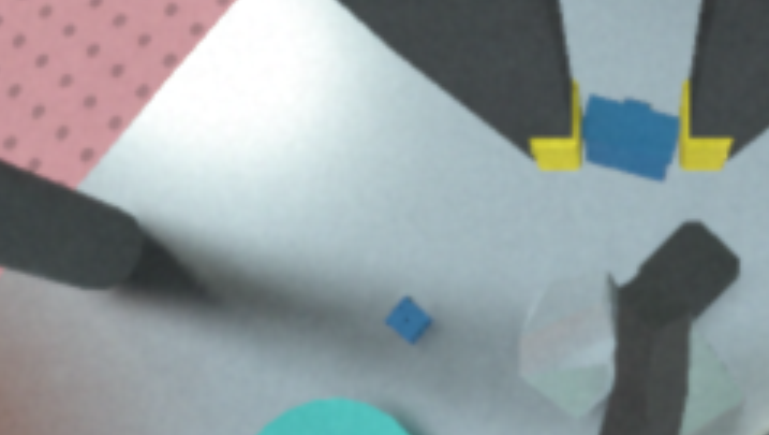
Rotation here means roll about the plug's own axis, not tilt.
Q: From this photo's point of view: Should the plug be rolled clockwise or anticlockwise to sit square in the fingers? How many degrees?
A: 15 degrees anticlockwise

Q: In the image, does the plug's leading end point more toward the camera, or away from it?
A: away

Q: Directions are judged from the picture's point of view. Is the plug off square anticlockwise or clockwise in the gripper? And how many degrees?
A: 15 degrees clockwise

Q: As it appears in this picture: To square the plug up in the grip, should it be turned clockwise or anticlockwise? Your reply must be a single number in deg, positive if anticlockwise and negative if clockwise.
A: 15

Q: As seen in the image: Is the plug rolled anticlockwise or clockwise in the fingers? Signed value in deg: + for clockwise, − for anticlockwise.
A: 15
